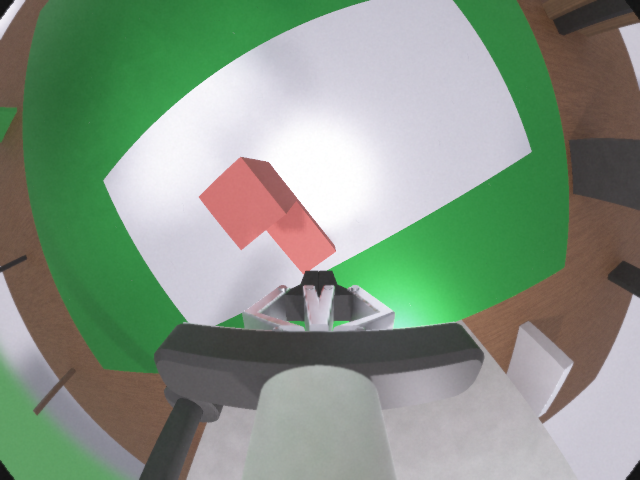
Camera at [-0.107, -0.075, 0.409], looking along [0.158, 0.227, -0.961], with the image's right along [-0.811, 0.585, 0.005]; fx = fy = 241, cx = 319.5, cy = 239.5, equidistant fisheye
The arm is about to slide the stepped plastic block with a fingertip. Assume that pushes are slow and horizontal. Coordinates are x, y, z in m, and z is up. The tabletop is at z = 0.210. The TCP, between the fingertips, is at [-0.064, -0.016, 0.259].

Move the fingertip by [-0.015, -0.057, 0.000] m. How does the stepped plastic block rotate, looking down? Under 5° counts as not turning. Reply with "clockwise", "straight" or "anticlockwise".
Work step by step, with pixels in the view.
The push goes from [318, 282] to [285, 202].
In the view, it goes mostly up.
The center of mass is at [267, 207]. Projected to the push's height, it's at [261, 211].
The push's line passes right of the center of mass.
Pushing up, right of the center of mass, turns it counterclockwise.
Answer: anticlockwise

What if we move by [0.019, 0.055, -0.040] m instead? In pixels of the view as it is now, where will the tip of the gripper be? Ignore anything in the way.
[336, 316]

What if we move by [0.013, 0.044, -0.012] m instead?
[337, 323]

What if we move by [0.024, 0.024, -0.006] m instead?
[311, 317]

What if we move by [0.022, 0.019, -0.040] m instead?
[311, 290]

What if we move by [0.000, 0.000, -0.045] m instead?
[318, 258]

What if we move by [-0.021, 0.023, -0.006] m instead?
[360, 285]
